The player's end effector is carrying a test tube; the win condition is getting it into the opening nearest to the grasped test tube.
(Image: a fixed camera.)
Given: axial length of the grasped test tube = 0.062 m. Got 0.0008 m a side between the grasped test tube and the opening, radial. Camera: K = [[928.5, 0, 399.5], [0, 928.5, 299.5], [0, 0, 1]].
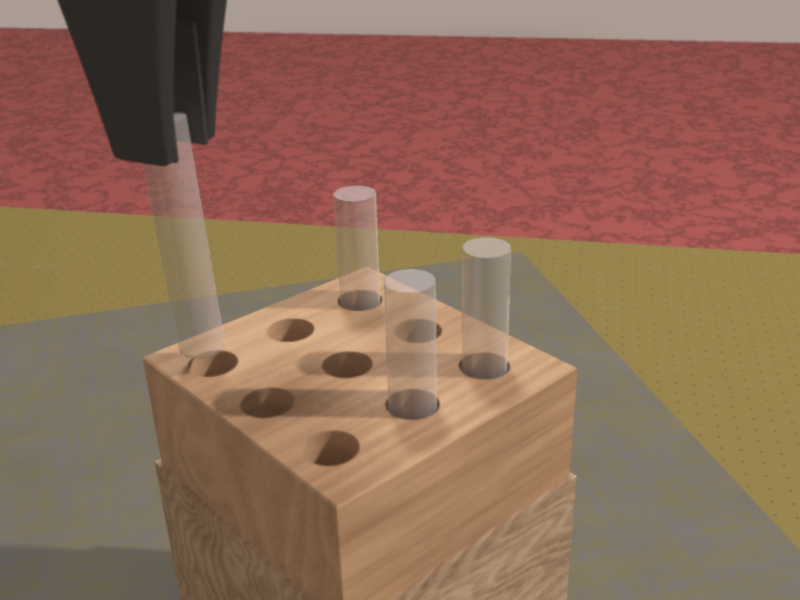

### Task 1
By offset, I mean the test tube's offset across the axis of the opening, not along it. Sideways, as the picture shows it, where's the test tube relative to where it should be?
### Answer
Too far left

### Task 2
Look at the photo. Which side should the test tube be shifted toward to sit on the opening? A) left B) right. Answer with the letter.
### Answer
B

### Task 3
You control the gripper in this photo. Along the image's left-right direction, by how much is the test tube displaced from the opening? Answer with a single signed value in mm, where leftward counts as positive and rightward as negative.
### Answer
+2 mm

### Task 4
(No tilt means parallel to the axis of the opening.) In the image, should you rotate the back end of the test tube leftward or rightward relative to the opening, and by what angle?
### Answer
Rightward, 1.8°

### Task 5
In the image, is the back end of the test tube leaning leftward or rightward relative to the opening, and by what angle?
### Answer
Leftward, 1.8°

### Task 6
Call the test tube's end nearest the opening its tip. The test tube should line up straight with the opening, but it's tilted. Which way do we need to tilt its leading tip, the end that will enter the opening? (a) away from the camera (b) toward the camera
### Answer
a

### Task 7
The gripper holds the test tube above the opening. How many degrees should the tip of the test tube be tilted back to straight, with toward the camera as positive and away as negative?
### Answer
-2.2°
